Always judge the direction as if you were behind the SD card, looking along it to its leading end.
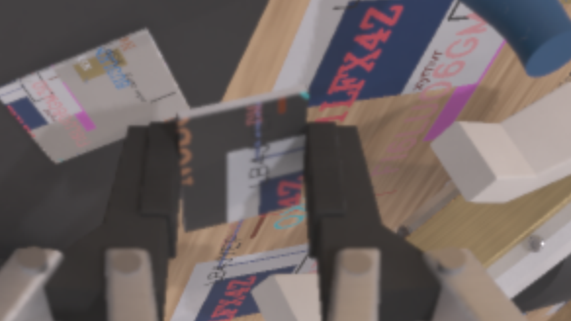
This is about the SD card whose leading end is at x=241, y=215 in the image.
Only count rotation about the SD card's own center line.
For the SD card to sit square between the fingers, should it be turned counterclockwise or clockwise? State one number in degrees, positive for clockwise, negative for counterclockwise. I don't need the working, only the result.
+18
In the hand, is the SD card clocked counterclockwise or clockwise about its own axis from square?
Counterclockwise
